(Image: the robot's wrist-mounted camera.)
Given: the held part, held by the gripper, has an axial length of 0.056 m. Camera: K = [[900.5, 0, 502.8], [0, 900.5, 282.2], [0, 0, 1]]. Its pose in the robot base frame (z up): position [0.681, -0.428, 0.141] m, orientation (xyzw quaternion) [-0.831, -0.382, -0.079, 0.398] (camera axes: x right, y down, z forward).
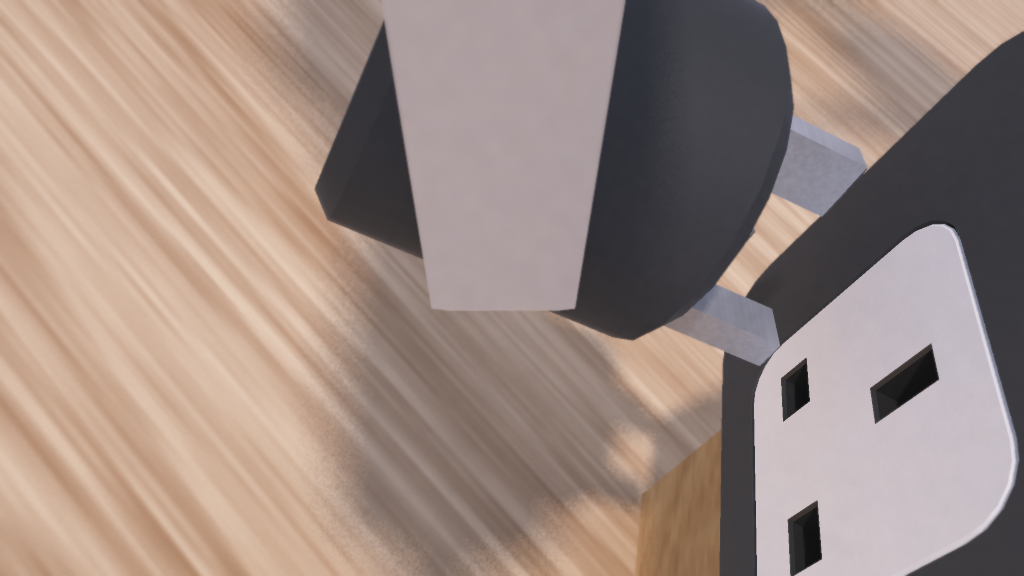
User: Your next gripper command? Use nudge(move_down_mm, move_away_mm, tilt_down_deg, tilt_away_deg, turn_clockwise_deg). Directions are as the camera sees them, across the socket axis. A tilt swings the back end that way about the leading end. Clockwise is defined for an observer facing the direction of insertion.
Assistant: nudge(16.9, -13.9, -3, 4, 4)
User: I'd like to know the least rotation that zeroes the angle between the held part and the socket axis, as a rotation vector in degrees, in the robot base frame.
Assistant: [0, 1, -5]
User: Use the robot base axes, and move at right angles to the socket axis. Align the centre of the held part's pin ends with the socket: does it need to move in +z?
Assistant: no
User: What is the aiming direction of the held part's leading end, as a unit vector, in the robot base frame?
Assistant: [0.84, 0.53, 0.01]
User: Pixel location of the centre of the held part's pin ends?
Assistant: (803, 228)
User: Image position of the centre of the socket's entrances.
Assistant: (854, 418)
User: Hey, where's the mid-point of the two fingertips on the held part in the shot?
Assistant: (503, 146)
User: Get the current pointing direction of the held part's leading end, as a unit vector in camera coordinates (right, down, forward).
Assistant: [0.90, 0.37, 0.23]
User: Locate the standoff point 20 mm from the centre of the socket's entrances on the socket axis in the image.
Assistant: (705, 343)
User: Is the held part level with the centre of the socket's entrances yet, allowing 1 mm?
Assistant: no
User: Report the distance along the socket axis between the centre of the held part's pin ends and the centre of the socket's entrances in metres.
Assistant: 0.010 m
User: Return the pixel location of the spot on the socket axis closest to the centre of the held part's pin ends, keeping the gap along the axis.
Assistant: (779, 381)
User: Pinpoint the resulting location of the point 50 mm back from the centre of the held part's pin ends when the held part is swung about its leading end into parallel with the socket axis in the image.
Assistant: (442, 31)
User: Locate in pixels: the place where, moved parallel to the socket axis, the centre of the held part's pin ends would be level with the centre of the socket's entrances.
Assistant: (870, 265)
